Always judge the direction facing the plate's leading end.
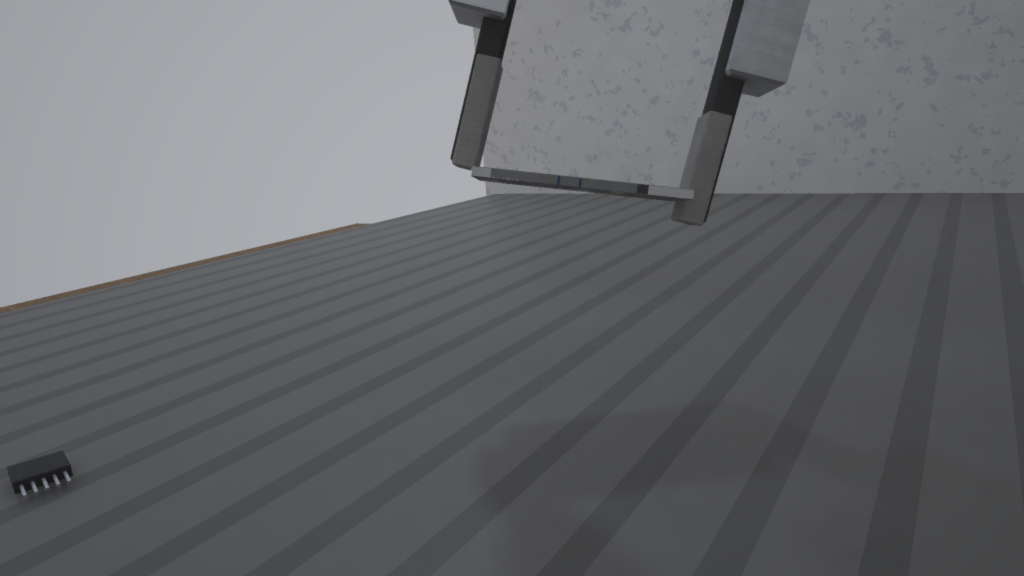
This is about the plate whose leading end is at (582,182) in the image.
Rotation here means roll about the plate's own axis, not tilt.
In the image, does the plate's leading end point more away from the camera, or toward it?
toward
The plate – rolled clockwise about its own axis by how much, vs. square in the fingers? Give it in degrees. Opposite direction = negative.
-7.7
